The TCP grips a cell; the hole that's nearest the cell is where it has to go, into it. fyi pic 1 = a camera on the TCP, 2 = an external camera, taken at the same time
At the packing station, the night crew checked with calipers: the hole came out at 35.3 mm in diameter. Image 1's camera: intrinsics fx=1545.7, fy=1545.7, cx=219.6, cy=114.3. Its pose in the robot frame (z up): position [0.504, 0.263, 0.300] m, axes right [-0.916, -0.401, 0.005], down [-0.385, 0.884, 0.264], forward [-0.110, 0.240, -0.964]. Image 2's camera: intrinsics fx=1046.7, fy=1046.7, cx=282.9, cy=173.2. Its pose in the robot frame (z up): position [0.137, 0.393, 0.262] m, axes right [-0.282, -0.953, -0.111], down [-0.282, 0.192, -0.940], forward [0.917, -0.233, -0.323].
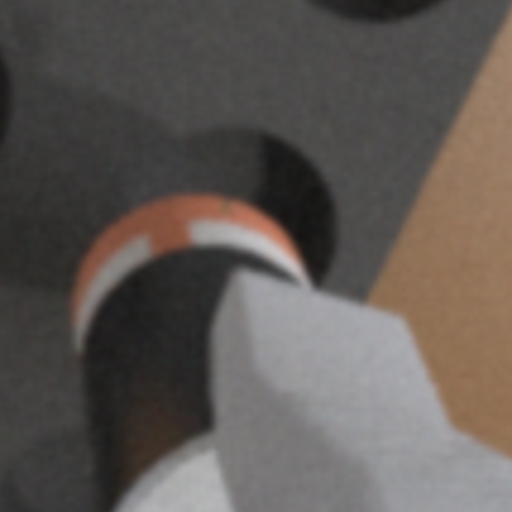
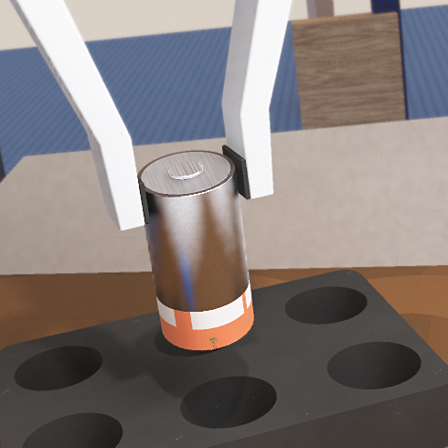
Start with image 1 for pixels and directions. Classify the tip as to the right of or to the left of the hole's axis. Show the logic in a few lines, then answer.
Tip at [189, 301], hole at [229, 231]
Gap along the axis ≈ 29.8 mm
Pushed straight in, it lands at [192, 231]
Its miss has a component of 36.8 px to the left
Scale that way ≈ 6.21 px/mm
Offset = 36.8 / 6.21 = 5.9 mm
=> left

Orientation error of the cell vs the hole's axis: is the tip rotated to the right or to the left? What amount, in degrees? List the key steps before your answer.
Tip at [189, 301]
10 mm back along its center line: [198, 334]
If it were straight, that would be at [188, 329]
The difference has a component of 9.5 px to the right
At about 7.34 px/mm, that's 9.5 / 7.34 = 1.3 mm
Its rear end leans asin(1.3 / 10) = 7° that way, so its tip points to the left
=> left, 7 degrees

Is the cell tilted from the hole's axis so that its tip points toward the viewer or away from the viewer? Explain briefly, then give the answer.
Tip at [189, 301]
10 mm back along its center line: [198, 334]
If it were straight, that would be at [188, 329]
The difference has a component of 5.4 px away from the viewer
At about 6.81 px/mm, that's 5.4 / 6.81 = 0.8 mm
Its rear end leans asin(0.8 / 10) = 5° that way, so its tip points toward the viewer
=> toward
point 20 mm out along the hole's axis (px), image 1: [230, 276]
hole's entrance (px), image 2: [228, 401]
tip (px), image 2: [208, 322]
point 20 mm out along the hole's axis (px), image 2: [221, 352]
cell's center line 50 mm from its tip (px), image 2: [190, 200]
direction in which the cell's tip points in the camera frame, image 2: [0.09, 0.88, 0.46]
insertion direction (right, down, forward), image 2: [0.11, 0.94, 0.32]
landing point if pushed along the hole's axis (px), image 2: [218, 395]
